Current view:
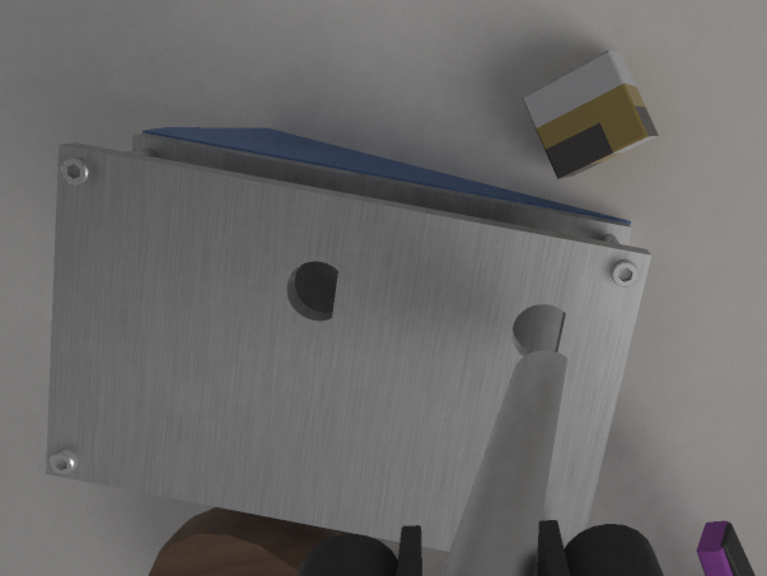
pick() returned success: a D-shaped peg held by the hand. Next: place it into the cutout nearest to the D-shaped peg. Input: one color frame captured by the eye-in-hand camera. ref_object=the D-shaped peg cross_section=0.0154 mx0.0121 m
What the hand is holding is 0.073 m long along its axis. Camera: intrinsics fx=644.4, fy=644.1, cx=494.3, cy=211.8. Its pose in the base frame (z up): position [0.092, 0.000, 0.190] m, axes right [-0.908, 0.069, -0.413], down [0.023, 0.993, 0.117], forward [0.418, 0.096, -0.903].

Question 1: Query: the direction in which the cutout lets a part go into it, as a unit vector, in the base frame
[0.36, -0.10, -0.93]
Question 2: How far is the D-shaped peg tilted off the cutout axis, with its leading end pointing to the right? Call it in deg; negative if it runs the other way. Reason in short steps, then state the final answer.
Leading end at (546, 383)
50 mm back along its center line: (513, 536)
If it were straight, that would be at (557, 547)
The difference has a component of 43.5 px to the left
At about 7.1 px/mm, that's 43.5 / 7.1 = 6.1 mm
Its rear end leans asin(6.1 / 50) = 7° that way, so its leading end points to the right
Answer: 7
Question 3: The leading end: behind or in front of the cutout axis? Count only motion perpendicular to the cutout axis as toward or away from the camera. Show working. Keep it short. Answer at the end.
Leading end at (546, 383), cutout at (543, 333)
Gap along the axis ≈ 23.7 mm
Pushed straight in, it lands at (543, 340)
Its miss has a component of 6.8 px away from the viewer
Scale that way ≈ 3.73 px/mm
Offset = 6.8 / 3.73 = 1.8 mm
Answer: Behind
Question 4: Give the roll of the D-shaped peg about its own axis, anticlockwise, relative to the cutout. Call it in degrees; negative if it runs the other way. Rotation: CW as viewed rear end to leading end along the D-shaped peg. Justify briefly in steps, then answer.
Across its leading end, its midline runs from (519, 381) to (574, 386)
Matched to the cutout, that would run from (519, 377) to (574, 390)
So it's rolled about 10° anticlockwise
Answer: 10
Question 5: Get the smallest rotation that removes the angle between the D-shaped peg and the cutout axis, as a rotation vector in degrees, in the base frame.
[-2, -7, 0]
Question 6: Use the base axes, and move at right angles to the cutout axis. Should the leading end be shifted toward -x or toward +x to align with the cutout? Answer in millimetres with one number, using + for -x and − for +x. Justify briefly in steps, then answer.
Move to the right ≈ -0.1 mm, along [-0.93, 0.00, -0.36]
Move away from the viewer ≈ -1.8 mm, along [0.04, 0.99, -0.09]
x: -0.1 × -0.93 + -1.8 × 0.04 = 0.0 mm
Answer: 0.0
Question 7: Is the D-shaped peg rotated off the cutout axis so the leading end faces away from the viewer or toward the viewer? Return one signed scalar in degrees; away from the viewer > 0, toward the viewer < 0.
2
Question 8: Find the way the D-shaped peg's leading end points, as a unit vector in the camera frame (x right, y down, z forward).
[0.17, -0.17, 0.97]
